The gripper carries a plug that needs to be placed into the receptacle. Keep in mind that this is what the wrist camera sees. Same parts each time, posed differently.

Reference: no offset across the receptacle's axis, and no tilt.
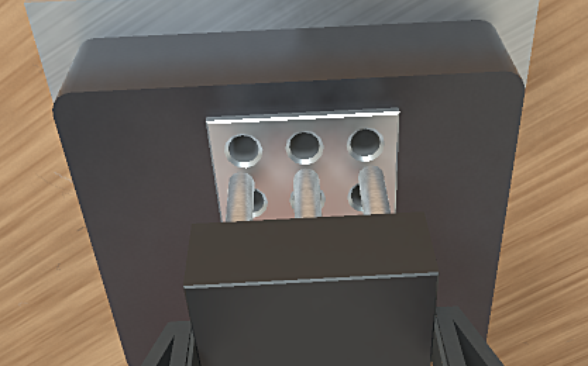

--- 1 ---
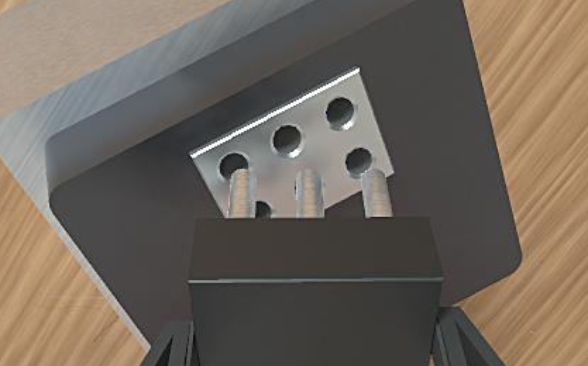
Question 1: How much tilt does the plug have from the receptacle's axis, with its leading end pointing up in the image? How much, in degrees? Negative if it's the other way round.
6

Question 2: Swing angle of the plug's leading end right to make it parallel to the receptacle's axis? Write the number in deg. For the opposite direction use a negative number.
-16

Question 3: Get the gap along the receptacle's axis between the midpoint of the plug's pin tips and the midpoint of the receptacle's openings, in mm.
15.0
